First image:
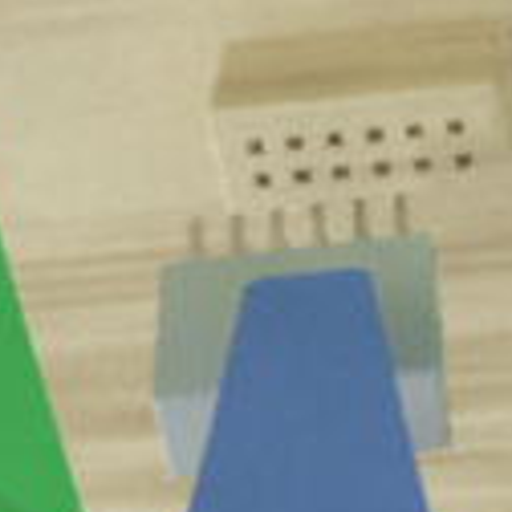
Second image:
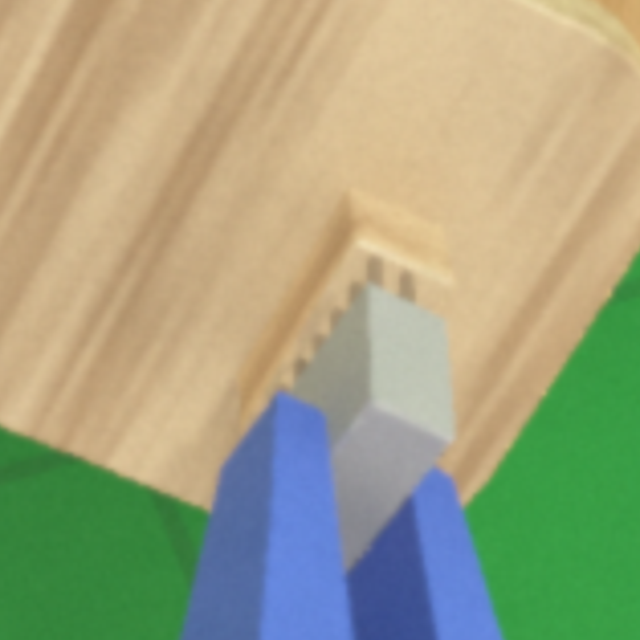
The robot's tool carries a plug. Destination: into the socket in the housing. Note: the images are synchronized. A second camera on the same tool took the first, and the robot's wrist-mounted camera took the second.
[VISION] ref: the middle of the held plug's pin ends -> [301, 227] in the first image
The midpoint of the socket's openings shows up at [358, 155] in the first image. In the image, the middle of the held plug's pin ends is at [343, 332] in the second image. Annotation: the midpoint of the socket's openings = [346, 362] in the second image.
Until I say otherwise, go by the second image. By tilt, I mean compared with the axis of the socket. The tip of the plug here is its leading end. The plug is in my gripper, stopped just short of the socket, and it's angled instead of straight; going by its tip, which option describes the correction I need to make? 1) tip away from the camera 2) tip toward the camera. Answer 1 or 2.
1
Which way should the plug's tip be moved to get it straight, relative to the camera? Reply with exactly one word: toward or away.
away
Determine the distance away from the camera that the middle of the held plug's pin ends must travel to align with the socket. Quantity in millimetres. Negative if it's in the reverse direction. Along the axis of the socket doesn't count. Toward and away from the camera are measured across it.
+4.6
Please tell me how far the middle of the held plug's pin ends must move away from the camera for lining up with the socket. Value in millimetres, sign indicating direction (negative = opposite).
+4.6
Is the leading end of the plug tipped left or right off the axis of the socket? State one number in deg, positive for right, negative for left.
+4
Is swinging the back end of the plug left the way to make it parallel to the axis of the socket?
no
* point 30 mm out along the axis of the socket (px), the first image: [311, 478]
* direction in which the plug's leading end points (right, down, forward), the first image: [0.02, -0.53, 0.85]
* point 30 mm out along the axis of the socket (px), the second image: [379, 614]
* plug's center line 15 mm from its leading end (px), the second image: [346, 466]
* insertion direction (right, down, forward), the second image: [-0.03, -0.45, 0.89]
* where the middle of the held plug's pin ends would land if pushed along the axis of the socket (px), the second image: [340, 307]
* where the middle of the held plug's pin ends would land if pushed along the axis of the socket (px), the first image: [306, 194]
